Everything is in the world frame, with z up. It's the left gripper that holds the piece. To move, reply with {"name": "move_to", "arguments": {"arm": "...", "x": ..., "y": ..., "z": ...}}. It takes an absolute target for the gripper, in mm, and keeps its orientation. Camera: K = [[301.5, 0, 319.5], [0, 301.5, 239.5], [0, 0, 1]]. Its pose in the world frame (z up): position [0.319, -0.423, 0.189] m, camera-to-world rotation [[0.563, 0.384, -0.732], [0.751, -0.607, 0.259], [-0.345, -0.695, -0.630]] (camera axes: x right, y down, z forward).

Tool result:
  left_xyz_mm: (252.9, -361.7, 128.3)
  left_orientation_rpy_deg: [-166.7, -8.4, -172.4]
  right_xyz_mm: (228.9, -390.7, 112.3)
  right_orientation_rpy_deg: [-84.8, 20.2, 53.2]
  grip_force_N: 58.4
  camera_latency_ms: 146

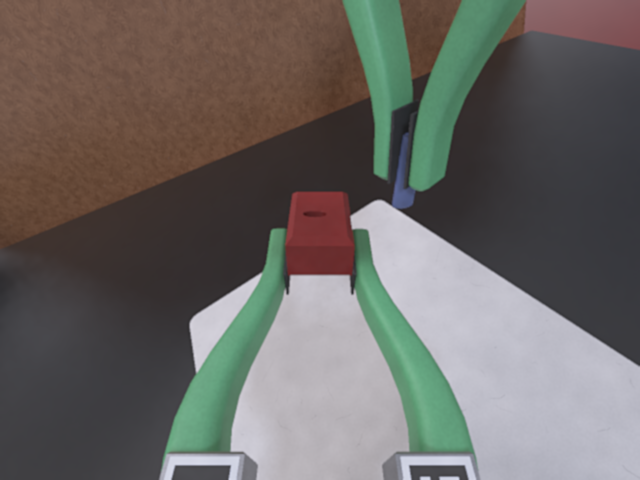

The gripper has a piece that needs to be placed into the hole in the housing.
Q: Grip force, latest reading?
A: 58.4 N

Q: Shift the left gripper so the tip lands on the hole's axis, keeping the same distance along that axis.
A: {"name": "move_to", "arguments": {"arm": "left", "x": 236.2, "y": -386.3, "z": 139.3}}
